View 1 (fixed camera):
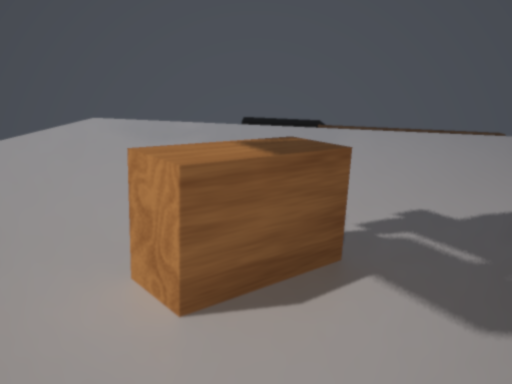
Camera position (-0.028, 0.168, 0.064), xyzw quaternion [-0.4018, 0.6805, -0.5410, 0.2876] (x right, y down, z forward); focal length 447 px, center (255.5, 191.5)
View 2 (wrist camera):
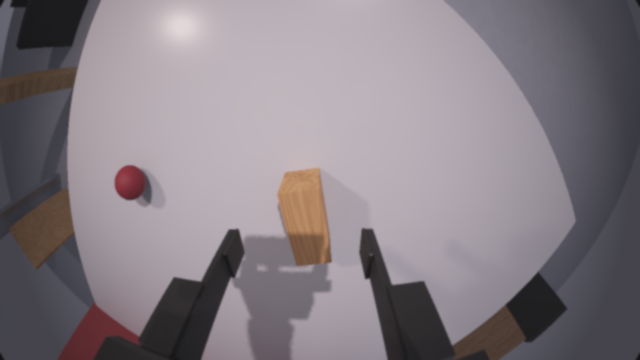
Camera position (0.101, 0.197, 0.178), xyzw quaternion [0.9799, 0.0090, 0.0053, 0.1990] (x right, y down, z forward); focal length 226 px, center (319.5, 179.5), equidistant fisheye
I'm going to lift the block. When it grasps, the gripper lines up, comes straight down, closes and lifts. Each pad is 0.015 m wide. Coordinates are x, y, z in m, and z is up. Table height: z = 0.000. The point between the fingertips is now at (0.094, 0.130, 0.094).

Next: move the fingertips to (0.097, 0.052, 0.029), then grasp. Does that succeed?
No

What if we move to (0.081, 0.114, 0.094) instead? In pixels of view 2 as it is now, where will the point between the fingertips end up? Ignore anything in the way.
(277, 264)
